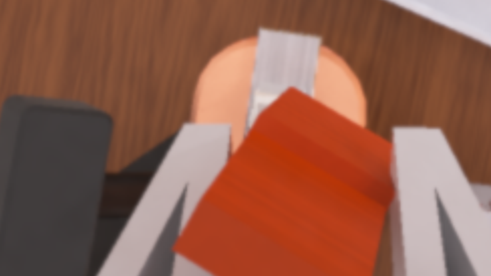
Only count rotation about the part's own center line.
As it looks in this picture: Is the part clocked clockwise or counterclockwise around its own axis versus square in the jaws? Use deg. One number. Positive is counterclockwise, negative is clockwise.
-28.2
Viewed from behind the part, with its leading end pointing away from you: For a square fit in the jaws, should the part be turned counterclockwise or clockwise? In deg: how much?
28.2 deg counterclockwise
